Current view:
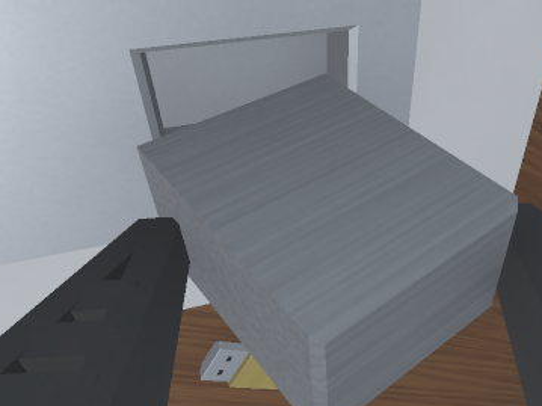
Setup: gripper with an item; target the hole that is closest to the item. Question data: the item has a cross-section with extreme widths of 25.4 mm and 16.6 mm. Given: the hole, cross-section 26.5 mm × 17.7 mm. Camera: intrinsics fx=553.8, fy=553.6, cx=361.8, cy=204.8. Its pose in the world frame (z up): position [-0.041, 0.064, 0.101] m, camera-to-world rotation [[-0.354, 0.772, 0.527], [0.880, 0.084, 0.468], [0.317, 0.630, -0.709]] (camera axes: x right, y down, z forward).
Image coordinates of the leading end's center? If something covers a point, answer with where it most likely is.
[244, 158]
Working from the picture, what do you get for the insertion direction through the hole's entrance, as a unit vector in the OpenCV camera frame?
[-0.32, -0.63, 0.71]
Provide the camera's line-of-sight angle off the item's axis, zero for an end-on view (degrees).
44
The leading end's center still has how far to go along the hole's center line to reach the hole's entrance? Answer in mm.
7.3 mm
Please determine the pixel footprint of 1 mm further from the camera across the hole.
6.4
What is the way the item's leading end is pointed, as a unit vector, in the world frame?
[0.12, -0.35, -0.93]
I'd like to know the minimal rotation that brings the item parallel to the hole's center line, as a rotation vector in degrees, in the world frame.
[21, 7, 0]
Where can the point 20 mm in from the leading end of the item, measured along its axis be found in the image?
[341, 245]
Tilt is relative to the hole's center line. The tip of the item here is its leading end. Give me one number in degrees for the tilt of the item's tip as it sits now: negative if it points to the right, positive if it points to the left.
+21°
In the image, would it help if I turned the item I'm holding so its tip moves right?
Yes
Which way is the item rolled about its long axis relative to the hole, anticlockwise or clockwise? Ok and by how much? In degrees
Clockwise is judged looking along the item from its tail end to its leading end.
1 degree anticlockwise
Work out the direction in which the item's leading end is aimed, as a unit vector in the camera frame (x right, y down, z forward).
[-0.65, -0.52, 0.56]
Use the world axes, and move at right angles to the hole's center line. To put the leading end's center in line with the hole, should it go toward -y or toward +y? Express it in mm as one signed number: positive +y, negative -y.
2.0
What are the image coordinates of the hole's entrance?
[257, 105]
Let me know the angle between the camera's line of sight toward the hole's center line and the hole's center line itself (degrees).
31
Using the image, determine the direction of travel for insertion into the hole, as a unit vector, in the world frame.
[0.00, 0.00, -1.00]
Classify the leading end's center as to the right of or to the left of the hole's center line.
left
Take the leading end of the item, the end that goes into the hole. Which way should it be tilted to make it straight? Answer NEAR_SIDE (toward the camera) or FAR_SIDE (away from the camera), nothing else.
FAR_SIDE
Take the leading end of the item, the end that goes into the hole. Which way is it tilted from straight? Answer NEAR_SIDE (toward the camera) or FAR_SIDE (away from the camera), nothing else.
NEAR_SIDE
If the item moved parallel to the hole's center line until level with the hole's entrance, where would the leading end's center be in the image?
[235, 129]
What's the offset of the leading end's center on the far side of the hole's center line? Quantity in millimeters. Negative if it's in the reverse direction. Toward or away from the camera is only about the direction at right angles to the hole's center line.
2.6
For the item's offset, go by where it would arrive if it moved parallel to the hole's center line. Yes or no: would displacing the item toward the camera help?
Yes
